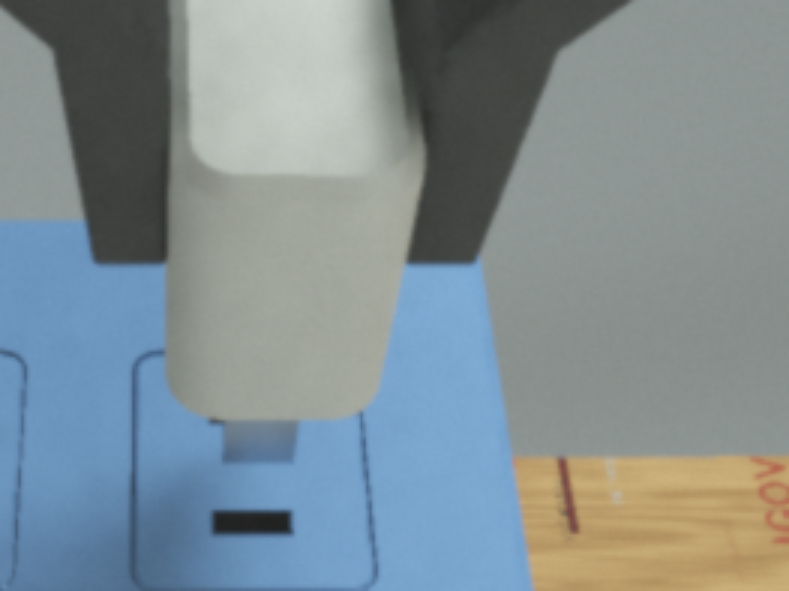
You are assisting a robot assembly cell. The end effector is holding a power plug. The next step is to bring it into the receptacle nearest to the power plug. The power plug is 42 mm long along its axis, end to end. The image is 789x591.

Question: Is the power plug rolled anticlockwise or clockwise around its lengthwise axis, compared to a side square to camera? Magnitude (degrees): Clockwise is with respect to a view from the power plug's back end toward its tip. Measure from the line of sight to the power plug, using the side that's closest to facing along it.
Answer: 7° anticlockwise
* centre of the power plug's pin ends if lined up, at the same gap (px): (256,397)
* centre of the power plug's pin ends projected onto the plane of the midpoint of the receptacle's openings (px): (248,468)
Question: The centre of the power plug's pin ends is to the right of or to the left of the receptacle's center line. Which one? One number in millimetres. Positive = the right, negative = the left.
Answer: -0.1
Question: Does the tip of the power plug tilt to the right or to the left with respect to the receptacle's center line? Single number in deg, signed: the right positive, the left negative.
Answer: 0
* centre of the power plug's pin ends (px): (254,400)
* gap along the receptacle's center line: 11.1 mm
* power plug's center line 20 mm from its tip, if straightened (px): (268,253)
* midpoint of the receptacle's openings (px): (249,466)
